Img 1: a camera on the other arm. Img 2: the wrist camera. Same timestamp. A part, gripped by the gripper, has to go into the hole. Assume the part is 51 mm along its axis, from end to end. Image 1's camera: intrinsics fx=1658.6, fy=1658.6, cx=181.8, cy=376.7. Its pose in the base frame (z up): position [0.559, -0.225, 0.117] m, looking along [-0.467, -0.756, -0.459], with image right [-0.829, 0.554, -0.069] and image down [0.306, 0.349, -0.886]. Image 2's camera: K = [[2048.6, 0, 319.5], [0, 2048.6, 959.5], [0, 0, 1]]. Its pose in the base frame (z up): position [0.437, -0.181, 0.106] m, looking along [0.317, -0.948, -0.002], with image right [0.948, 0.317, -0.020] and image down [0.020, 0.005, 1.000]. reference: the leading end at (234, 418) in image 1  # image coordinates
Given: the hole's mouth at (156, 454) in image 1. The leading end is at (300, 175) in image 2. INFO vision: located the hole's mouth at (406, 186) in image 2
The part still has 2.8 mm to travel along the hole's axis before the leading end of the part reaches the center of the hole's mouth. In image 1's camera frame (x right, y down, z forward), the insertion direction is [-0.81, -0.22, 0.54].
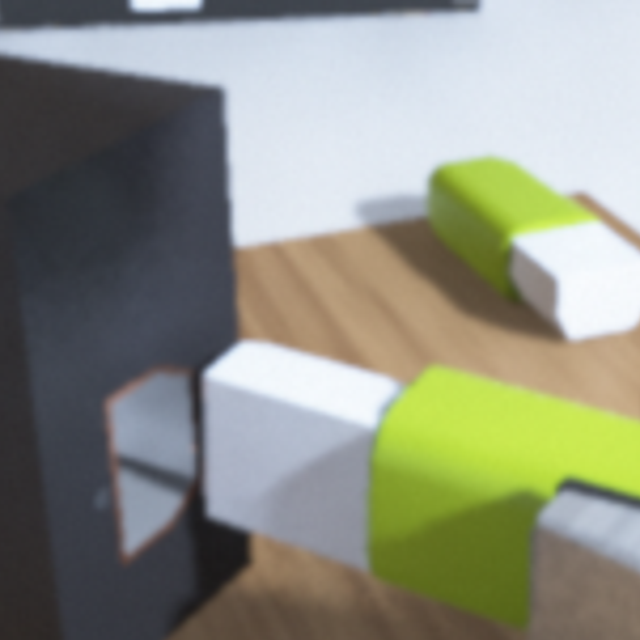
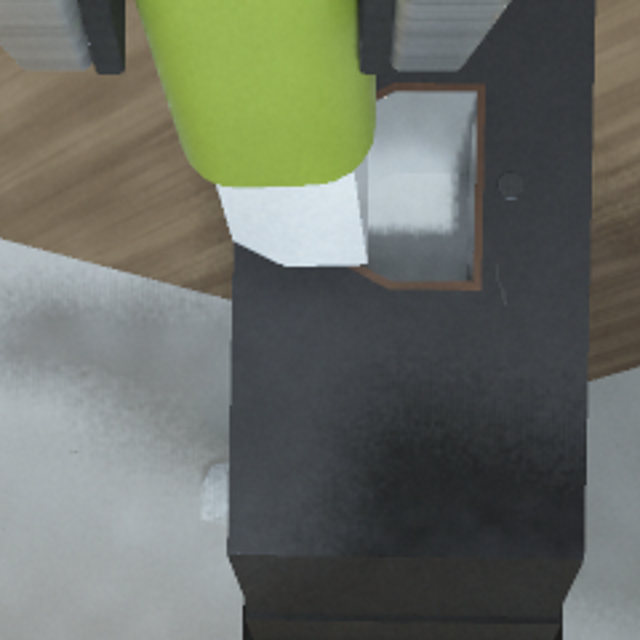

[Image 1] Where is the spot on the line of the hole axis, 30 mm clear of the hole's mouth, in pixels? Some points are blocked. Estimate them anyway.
(461, 547)
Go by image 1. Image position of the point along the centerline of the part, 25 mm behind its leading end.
(489, 498)
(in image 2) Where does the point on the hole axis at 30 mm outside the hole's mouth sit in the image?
(410, 12)
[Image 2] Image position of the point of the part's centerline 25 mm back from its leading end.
(266, 7)
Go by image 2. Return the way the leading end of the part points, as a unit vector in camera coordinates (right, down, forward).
[0.08, 0.07, 0.99]
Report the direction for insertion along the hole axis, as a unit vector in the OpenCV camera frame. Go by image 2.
[0.03, 0.00, 1.00]
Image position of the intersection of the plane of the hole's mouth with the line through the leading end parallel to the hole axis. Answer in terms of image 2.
(302, 188)
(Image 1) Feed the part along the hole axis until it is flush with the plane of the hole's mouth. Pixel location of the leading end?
(210, 411)
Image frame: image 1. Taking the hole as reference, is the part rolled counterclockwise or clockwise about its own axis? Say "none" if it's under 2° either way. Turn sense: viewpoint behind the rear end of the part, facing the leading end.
none
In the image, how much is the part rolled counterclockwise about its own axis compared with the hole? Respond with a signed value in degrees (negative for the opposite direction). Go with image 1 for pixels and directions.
1
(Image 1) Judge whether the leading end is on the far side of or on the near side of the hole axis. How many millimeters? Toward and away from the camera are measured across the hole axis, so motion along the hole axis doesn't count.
Far side, 7 mm
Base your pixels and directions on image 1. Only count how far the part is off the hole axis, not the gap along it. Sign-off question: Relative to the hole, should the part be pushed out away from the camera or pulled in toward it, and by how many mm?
In toward the camera, 7 mm
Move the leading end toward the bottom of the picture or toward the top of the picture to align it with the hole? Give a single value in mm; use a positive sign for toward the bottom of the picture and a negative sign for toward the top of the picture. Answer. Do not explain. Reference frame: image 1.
5
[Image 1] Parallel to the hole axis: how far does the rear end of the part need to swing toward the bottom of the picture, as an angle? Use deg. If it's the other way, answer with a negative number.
-1
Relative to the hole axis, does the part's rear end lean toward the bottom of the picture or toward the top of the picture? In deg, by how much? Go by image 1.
Down, 1°
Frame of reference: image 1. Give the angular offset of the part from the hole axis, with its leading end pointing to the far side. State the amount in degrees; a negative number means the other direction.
-4
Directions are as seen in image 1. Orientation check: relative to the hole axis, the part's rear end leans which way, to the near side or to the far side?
Far side
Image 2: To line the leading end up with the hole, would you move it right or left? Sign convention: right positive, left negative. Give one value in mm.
8
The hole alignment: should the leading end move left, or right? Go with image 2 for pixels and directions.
Right
